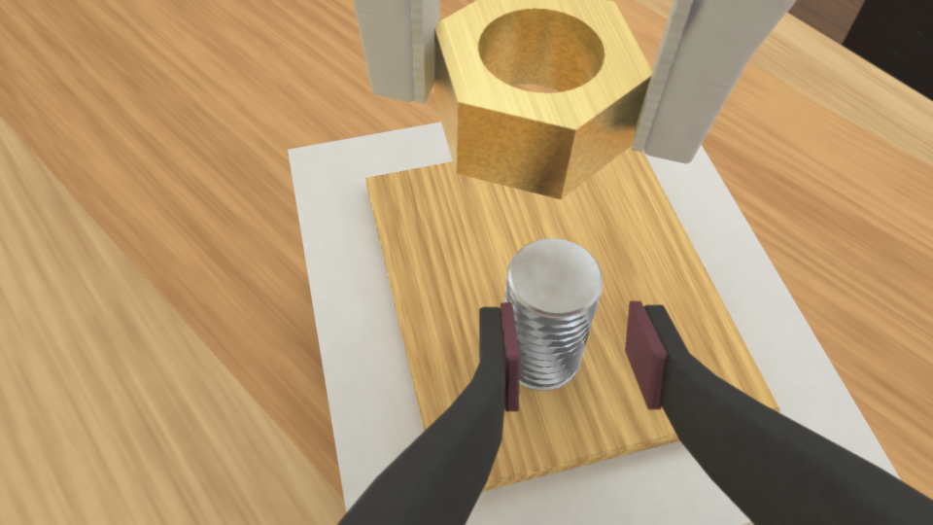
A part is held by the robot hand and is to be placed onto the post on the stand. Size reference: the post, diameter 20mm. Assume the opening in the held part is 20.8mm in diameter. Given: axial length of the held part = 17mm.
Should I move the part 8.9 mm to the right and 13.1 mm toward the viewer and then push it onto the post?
Yes. It's already straight, so go ahead.
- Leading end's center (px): (530, 123)
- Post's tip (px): (555, 274)
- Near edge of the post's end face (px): (550, 312)
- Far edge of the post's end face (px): (560, 239)
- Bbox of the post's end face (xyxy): [511, 238, 600, 312]
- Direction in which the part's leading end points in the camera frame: [-0.03, 0.56, 0.83]
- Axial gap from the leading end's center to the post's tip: 28.2 mm
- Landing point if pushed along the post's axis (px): (520, 218)
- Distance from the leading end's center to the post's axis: 15.8 mm
